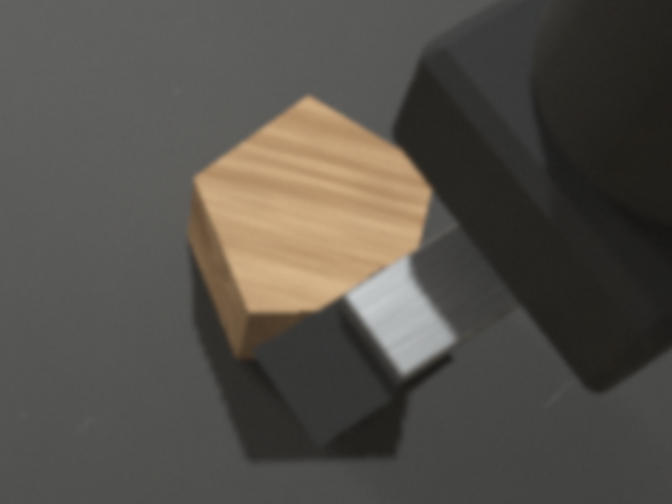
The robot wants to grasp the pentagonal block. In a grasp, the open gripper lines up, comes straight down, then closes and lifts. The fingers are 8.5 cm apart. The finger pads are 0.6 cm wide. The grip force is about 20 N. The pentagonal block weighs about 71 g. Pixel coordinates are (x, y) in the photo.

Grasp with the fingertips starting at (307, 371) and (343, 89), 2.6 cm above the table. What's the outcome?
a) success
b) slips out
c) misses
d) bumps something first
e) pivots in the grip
a
